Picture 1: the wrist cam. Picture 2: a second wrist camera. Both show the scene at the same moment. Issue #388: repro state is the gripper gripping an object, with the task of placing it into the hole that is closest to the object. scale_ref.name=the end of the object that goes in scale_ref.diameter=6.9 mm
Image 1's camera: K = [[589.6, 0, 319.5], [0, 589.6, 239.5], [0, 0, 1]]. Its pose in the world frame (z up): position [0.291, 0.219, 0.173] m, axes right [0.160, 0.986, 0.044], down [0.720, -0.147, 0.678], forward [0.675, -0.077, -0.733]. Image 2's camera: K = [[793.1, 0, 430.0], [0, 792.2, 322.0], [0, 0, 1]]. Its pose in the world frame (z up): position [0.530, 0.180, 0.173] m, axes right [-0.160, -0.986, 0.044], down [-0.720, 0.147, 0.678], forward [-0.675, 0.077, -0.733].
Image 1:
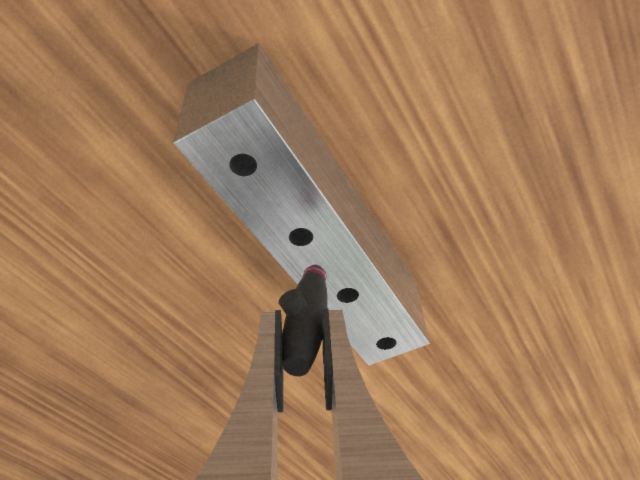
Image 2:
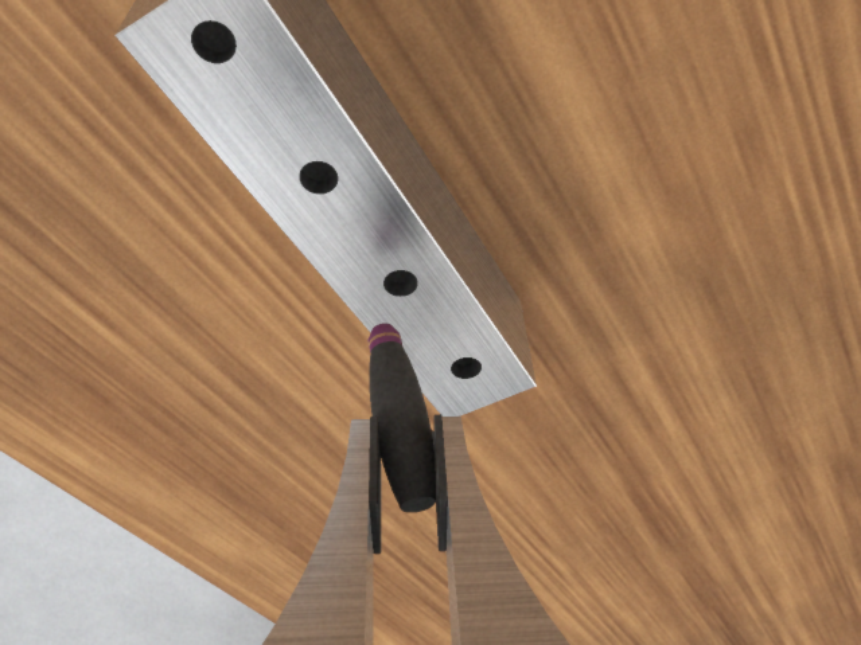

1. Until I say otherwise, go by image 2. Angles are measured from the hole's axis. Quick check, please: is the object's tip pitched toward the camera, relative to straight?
Yes
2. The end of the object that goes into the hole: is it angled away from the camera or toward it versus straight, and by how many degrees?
Toward the camera, 11°
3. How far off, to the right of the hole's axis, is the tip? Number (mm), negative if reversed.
-4.1
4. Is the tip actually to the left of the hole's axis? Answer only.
yes
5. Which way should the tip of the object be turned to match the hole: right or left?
Right
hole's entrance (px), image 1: (301, 237)
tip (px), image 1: (315, 270)
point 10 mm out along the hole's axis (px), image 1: (301, 259)
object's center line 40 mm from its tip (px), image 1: (296, 365)
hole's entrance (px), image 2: (400, 283)
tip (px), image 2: (382, 329)
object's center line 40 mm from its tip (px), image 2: (417, 502)
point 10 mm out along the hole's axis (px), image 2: (401, 312)
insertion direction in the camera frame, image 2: [-0.04, -0.68, 0.73]
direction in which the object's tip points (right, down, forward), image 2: [-0.20, -0.79, 0.58]
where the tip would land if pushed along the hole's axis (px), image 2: (382, 284)
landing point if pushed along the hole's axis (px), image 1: (313, 236)
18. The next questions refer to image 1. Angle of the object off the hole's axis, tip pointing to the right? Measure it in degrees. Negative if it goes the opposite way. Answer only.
9
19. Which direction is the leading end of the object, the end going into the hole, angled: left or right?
right
